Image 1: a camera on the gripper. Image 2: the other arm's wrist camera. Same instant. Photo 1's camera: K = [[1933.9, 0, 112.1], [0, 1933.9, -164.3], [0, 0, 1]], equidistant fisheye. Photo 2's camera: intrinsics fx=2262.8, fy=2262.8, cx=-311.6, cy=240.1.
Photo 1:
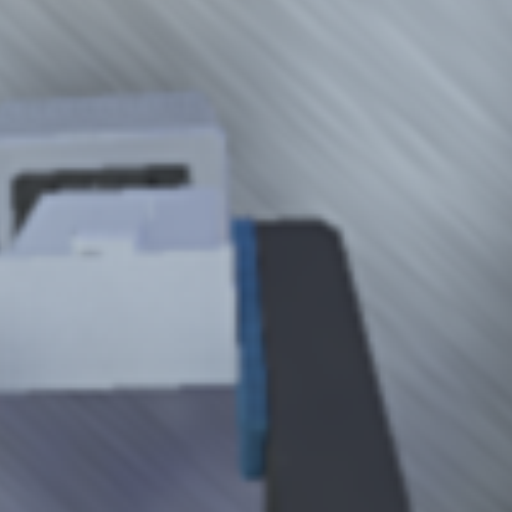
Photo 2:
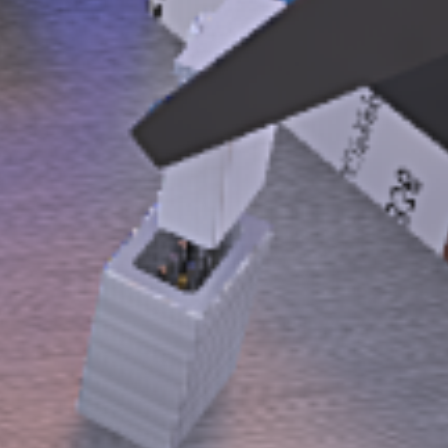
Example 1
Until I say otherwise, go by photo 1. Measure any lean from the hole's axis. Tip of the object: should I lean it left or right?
Left.
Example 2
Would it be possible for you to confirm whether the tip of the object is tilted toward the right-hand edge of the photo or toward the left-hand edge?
It is tilted toward the right-hand edge.
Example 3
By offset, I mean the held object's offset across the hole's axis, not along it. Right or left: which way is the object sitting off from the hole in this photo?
right
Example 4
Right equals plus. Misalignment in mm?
2 mm
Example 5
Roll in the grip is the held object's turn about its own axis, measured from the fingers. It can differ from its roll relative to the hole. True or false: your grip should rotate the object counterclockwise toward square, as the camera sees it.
False
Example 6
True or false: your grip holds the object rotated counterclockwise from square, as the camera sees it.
True
